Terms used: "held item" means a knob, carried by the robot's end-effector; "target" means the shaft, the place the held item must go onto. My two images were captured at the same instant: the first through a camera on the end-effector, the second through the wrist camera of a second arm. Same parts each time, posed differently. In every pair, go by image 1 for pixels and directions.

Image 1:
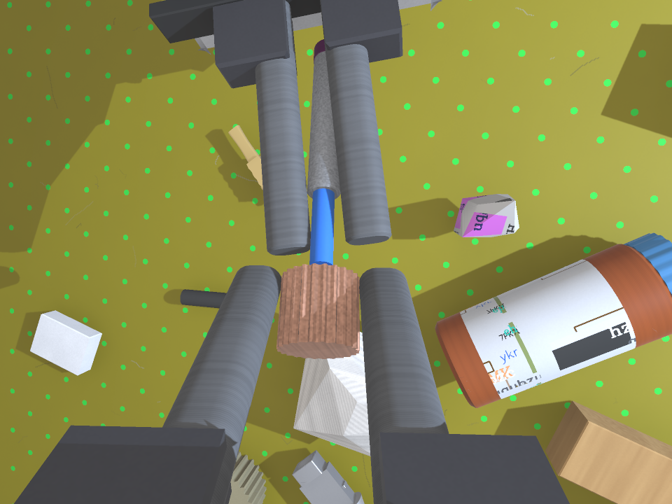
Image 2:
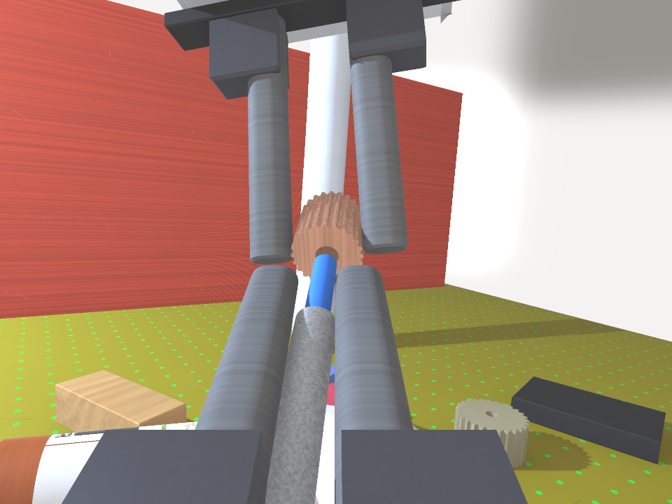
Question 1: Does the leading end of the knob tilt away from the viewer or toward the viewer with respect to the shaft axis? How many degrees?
0°

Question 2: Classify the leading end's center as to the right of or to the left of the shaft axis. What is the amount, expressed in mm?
0.0 mm

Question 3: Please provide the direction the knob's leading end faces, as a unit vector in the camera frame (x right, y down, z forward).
[0.02, -0.91, 0.40]

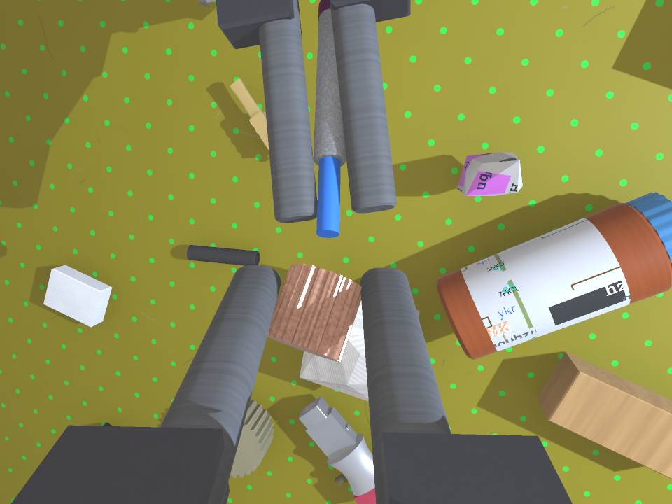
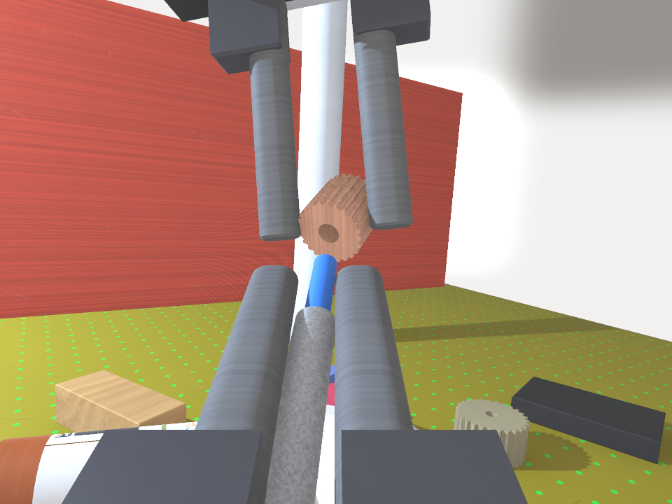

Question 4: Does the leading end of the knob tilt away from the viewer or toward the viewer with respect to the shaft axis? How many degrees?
toward, 2°

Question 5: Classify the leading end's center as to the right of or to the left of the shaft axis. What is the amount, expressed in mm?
right, 0.2 mm

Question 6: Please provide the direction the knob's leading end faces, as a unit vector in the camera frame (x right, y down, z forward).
[0.32, -0.91, 0.25]

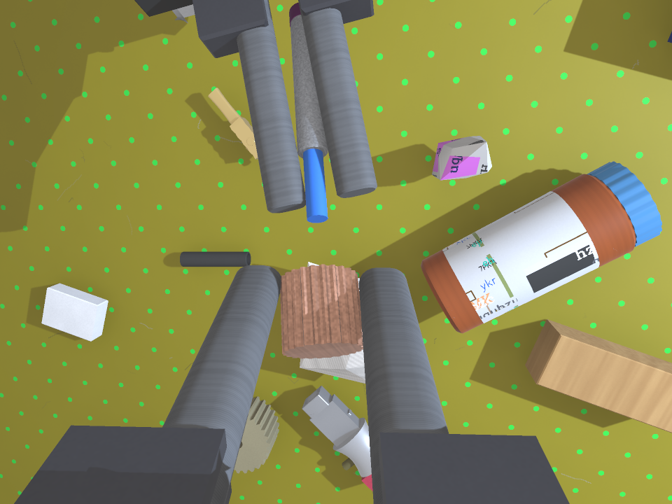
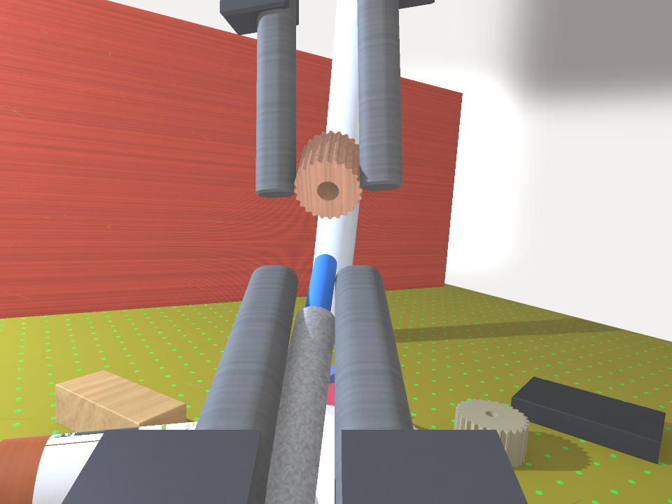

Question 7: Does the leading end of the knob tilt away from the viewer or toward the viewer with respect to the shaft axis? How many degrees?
away, 4°

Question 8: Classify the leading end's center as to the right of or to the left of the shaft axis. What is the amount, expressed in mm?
left, 0.8 mm

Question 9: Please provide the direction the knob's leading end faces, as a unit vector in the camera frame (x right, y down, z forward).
[-0.08, -0.92, 0.37]

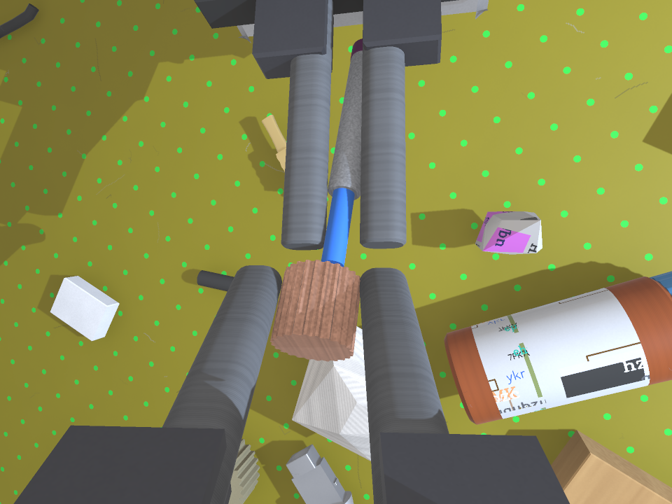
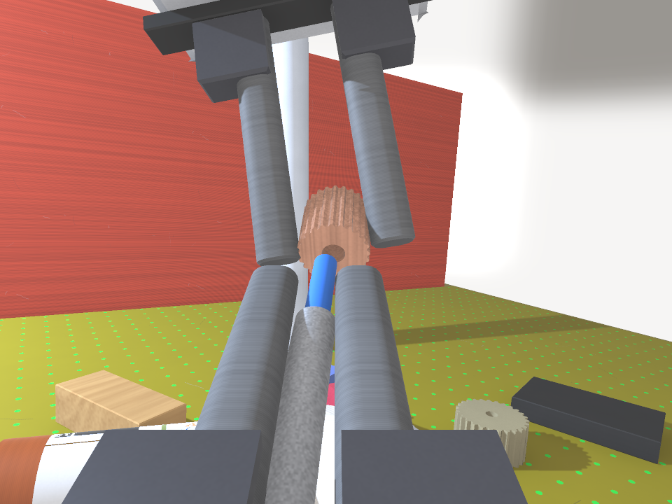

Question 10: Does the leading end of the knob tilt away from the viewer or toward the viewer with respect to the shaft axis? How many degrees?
away, 5°

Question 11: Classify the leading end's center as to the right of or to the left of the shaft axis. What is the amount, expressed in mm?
left, 1.9 mm

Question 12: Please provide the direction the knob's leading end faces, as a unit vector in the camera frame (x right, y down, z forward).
[0.13, -0.87, 0.48]

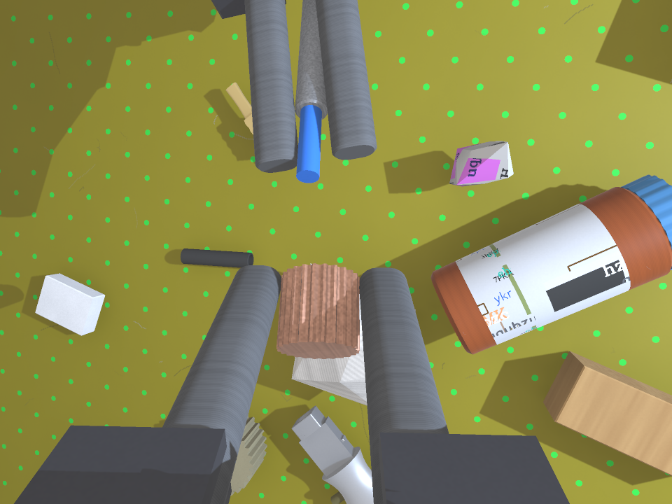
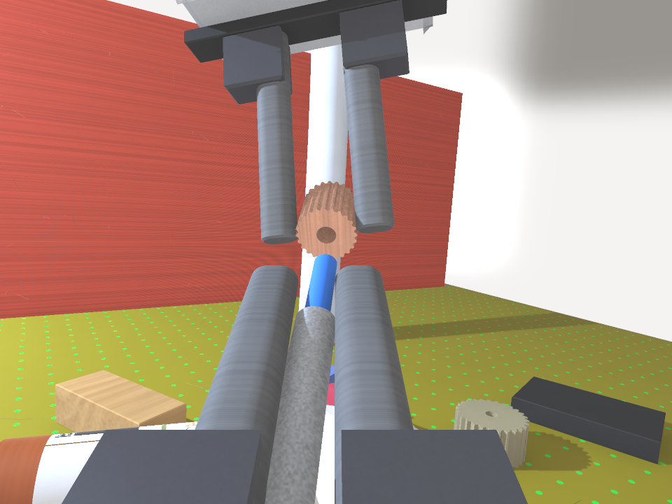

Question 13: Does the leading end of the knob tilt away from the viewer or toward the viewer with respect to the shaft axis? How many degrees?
0°

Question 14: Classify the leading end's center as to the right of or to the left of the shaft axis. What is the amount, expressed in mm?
right, 4.9 mm

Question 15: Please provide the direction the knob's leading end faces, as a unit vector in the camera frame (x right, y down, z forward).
[0.02, -0.91, 0.40]
